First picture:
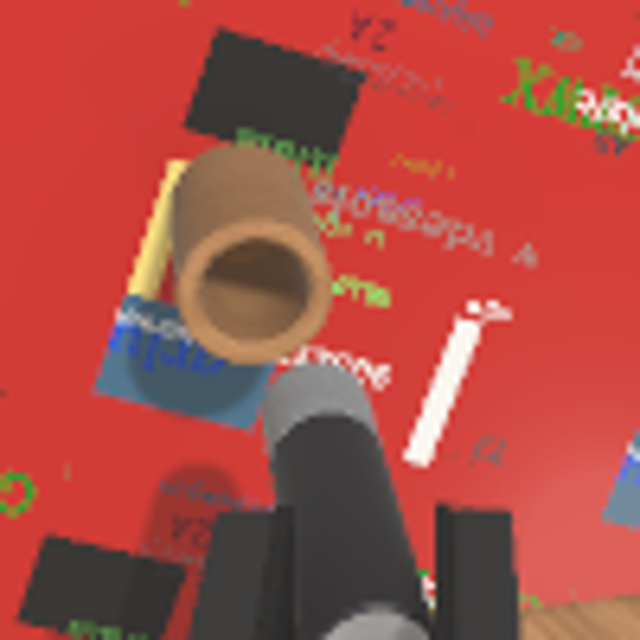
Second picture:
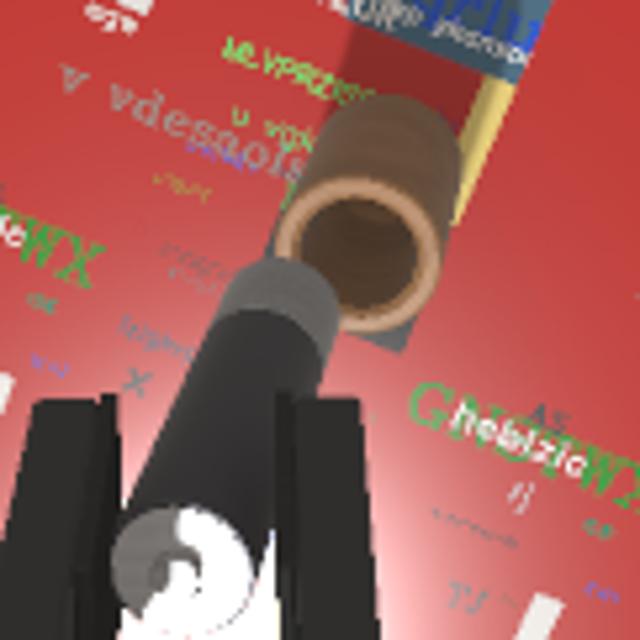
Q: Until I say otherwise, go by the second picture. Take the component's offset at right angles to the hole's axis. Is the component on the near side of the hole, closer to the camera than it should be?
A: Yes

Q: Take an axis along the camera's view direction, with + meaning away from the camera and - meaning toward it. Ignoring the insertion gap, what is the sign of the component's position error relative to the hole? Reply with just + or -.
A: -

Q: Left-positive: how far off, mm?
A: 4.8 mm

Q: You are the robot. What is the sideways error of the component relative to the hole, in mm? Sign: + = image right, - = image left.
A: -4.8 mm

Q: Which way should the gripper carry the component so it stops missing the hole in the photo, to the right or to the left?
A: It should carry it to the right.
